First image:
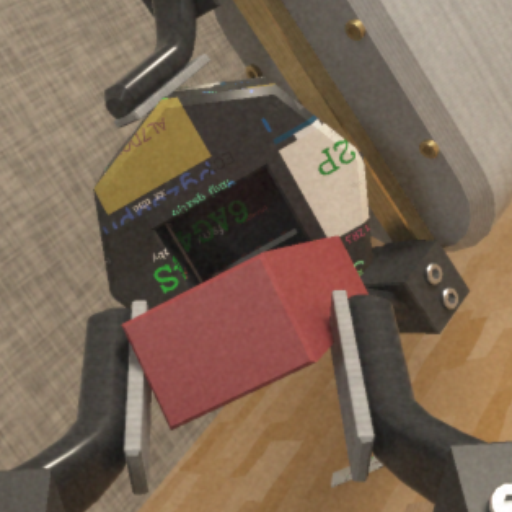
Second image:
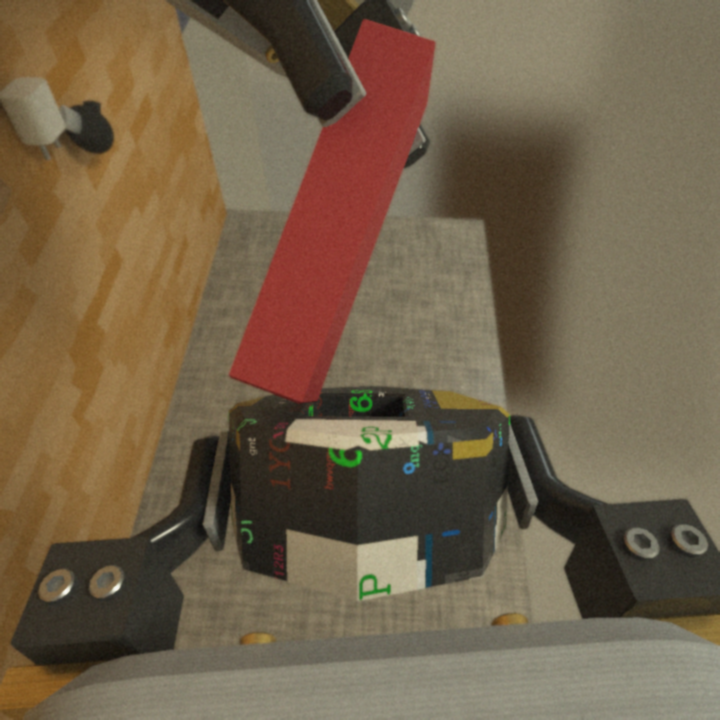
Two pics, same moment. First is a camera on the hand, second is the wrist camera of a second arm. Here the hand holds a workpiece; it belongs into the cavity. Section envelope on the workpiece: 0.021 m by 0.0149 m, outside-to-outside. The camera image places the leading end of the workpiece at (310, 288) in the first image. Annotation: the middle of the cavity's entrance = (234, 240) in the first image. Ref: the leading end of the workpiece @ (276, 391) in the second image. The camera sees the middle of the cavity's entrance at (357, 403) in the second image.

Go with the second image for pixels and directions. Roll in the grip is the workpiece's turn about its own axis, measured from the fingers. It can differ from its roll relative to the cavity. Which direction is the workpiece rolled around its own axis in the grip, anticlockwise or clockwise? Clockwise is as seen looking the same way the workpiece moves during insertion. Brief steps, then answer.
Across its leading end, its midline runs from (245, 379) to (307, 402)
Square in the fingers, that would run from (251, 381) to (302, 402)
So it's rolled about 24° anticlockwise
Answer: Anticlockwise
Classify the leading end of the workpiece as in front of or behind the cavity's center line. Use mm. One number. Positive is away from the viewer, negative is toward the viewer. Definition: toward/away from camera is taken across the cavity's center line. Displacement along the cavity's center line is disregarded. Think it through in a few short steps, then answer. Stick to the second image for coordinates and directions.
The second image: leading end at (276, 391), cavity at (357, 403)
The first image: leading end at (310, 288), cavity at (234, 240)
Let g be the gap along the axis, d the offset away from the second image's camera, and s the offset to the right in the second image
s ≈ -17.3 mm
In the second image it looks 2.5 mm out along the axis: 0.98 g + 0.18 d + 0.01 s = 2.5
In the first image it looks 13.6 mm across the axis (right is positive): -0.9 d - 0.44 s = 13.6
Solving: g = 3.9 mm, d = -6.7 mm
Answer: -6.7
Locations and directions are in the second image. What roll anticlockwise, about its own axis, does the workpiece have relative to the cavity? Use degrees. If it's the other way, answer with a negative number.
-1
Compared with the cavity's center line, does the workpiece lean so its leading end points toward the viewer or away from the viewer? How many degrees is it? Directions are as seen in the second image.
Toward, 6°
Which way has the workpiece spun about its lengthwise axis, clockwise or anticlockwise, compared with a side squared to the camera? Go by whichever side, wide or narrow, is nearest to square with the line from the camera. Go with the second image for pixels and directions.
Clockwise
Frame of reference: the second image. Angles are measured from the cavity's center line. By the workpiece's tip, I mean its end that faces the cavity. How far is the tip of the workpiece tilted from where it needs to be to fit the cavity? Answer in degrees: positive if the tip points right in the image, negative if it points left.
-21°
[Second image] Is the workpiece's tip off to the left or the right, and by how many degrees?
The left, 21°
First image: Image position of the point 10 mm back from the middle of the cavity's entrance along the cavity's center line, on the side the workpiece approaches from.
(237, 253)
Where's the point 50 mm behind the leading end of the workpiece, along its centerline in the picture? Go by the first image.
(258, 318)
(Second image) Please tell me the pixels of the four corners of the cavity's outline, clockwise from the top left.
(319, 393), (402, 394), (405, 416), (300, 415)
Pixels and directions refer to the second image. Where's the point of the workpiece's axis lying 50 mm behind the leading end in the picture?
(359, 168)
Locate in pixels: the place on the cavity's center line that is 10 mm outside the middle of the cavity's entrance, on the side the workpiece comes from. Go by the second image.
(357, 358)
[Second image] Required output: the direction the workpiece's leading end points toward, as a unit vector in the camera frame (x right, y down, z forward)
[-0.35, 0.94, -0.04]
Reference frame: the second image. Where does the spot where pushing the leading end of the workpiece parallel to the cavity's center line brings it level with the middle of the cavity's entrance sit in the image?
(276, 410)
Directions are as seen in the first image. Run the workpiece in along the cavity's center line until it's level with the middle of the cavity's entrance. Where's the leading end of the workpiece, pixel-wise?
(308, 282)
